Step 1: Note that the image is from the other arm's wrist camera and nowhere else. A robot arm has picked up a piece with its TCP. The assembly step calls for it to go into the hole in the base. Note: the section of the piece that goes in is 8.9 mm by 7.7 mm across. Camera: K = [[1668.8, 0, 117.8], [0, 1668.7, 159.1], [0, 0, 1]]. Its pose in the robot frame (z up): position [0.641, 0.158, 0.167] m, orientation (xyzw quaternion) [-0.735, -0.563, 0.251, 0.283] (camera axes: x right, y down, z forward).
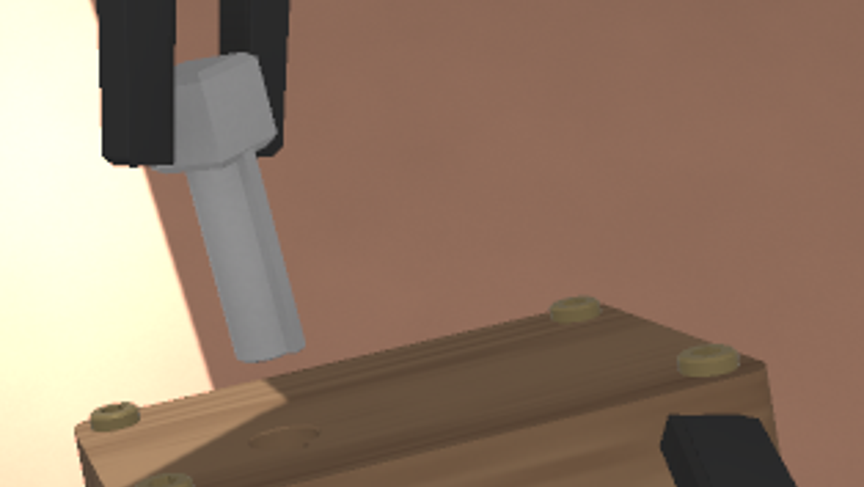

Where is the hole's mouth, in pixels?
[284, 437]
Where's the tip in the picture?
[268, 351]
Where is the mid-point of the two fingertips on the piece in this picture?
[196, 160]
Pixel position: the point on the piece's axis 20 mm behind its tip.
[225, 191]
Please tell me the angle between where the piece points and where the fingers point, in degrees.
17
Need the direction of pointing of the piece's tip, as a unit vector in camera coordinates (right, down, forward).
[0.27, 0.95, 0.17]
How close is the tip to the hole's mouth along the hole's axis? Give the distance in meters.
0.0106 m
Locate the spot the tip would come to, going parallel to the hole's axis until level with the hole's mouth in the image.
[284, 437]
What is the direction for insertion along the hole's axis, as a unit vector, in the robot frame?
[0.65, 0.00, -0.76]
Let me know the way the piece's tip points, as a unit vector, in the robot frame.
[0.60, 0.09, -0.80]
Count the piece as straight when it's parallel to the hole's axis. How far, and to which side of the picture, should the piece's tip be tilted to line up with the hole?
4° to the left
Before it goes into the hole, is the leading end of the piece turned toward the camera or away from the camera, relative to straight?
away
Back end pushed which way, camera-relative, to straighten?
Away from the camera.
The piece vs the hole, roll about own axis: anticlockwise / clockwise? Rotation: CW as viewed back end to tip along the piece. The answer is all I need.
Anticlockwise
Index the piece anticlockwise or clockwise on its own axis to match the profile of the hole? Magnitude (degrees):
39 degrees clockwise
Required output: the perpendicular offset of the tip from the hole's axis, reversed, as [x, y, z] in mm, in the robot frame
[0.0, 0.0, 0.0]
